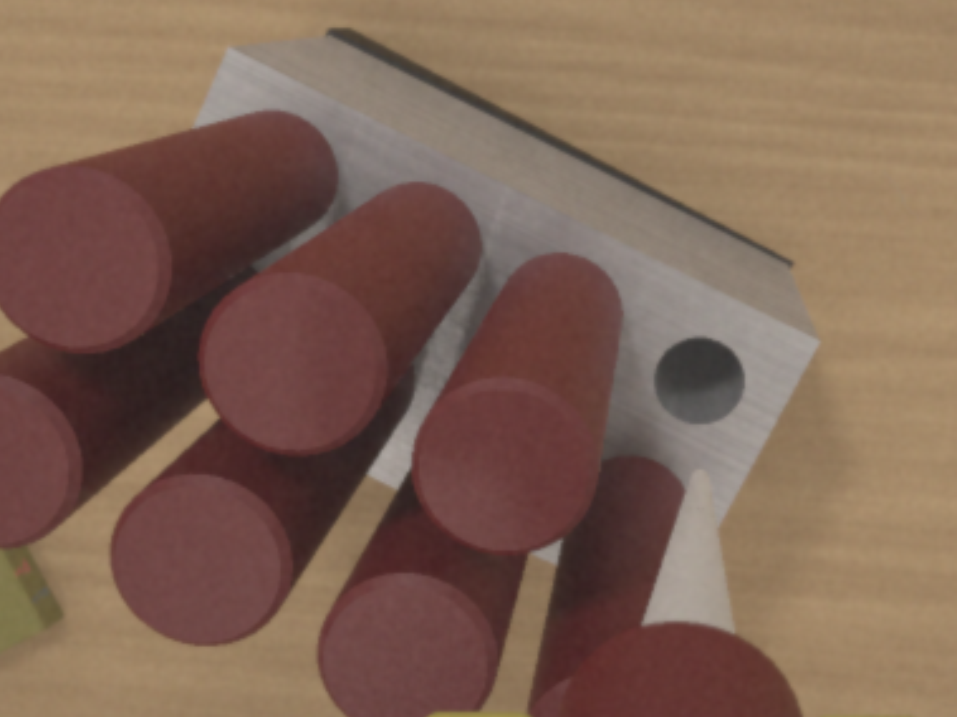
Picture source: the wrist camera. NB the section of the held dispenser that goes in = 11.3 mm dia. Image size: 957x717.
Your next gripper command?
Tilt the held dispenser's back end 3° right, pivoting on its tip. Shift the held dispenser 1.5 mm away from the camera. Then slide it straight in.
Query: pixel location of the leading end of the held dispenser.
[699, 478]
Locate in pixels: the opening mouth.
[699, 381]
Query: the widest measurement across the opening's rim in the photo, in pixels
91
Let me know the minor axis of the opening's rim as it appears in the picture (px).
87
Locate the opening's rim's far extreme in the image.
[702, 424]
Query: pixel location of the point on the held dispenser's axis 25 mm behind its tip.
[693, 567]
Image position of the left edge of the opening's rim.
[654, 383]
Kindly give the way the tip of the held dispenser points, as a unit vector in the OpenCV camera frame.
[0.07, -0.17, 0.98]
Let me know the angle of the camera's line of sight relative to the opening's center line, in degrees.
17
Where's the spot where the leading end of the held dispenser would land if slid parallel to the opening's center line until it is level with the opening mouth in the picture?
[694, 372]
